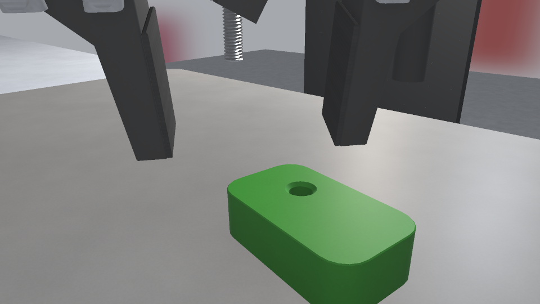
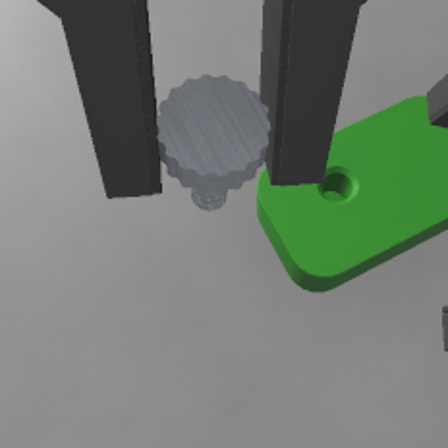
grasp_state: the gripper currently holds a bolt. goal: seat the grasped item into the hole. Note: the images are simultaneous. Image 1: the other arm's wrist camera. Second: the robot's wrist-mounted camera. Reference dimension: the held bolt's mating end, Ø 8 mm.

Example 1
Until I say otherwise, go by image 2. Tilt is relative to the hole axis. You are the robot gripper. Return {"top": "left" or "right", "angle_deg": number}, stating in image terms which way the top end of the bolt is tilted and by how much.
{"top": "right", "angle_deg": 5}
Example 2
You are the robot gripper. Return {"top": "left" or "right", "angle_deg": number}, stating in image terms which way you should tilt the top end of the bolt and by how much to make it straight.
{"top": "left", "angle_deg": 5}
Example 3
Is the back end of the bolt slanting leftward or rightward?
It slants rightward.
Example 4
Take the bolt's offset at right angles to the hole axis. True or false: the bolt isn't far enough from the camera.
True
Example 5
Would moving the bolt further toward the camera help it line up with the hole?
No
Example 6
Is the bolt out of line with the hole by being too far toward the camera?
Yes
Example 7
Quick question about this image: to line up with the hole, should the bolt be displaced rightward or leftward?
It should be displaced rightward.
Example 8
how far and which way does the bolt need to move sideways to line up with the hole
31 mm right
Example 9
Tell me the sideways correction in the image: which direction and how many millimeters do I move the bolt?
Right, 31 mm
